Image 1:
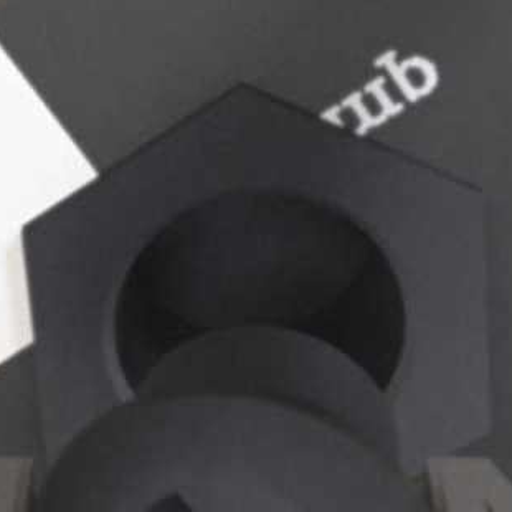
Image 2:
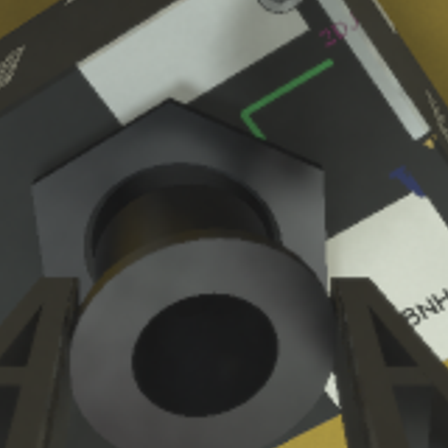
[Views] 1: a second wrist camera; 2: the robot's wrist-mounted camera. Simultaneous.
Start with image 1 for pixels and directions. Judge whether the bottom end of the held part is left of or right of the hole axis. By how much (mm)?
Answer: Left, 0.9 mm
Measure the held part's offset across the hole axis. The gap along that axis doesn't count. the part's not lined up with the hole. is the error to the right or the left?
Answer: to the left
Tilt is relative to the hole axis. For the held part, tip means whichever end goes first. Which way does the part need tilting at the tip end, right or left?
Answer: Left
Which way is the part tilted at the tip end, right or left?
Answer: Right
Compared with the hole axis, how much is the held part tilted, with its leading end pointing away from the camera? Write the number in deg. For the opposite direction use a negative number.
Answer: +1
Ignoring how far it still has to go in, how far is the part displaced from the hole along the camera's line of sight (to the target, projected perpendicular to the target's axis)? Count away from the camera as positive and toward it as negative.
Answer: +4.9 mm
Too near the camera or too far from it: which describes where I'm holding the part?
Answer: Too far from it.
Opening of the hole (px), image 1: (260, 333)
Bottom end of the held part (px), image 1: (262, 451)
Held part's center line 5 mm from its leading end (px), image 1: (254, 484)
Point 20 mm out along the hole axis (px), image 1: (275, 461)
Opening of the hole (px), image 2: (182, 251)
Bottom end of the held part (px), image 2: (182, 262)
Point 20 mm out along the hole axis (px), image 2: (175, 346)
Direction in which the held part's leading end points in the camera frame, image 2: [-0.15, -0.35, 0.92]
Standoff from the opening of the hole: 10.2 mm
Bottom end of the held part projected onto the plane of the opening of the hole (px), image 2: (185, 218)
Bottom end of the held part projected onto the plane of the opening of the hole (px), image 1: (255, 387)
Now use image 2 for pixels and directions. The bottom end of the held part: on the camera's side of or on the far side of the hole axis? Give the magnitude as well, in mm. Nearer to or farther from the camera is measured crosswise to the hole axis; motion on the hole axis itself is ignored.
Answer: Camera's side, 5.0 mm
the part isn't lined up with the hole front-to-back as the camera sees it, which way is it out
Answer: forward, toward the camera
